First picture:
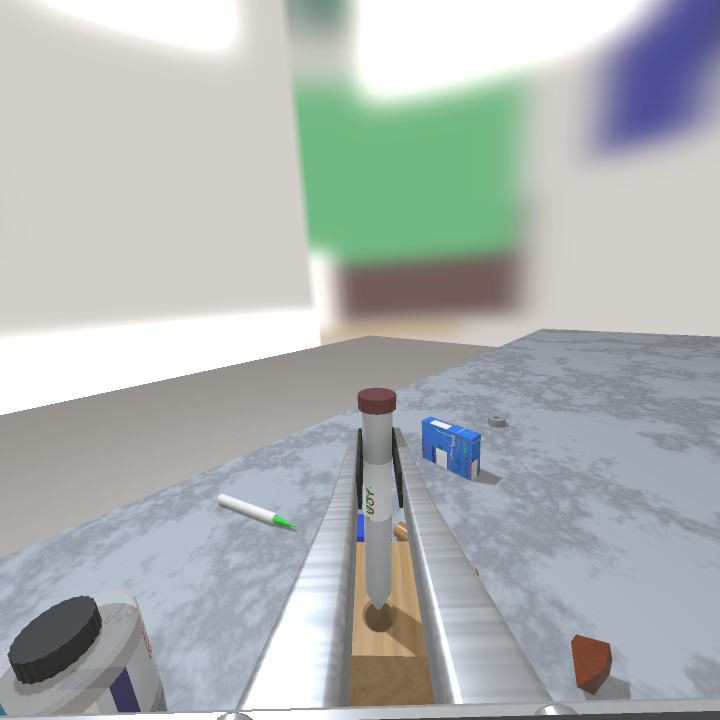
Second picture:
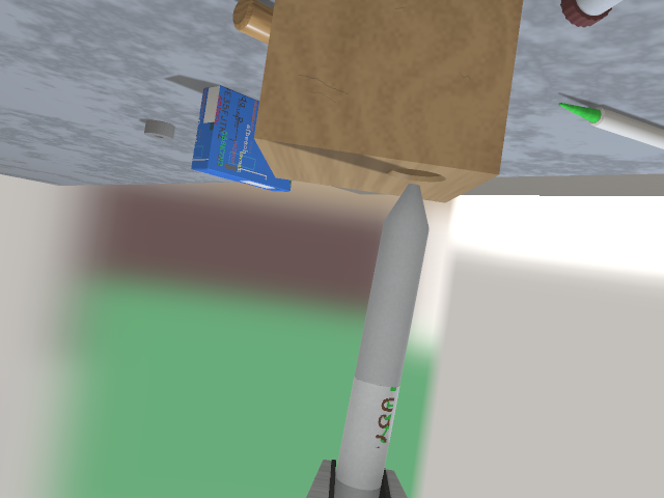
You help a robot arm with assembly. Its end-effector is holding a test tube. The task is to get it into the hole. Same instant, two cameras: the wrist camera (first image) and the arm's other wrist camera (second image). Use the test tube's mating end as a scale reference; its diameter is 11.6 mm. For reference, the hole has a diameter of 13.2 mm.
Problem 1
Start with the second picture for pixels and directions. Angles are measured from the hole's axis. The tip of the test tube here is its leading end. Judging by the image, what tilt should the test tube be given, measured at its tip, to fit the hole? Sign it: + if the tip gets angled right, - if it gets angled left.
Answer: -3°
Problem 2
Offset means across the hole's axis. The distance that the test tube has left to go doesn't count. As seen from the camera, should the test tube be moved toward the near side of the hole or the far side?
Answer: near
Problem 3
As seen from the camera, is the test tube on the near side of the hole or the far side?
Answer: far
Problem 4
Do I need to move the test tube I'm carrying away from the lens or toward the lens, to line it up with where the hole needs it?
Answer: I need to move it toward the lens.
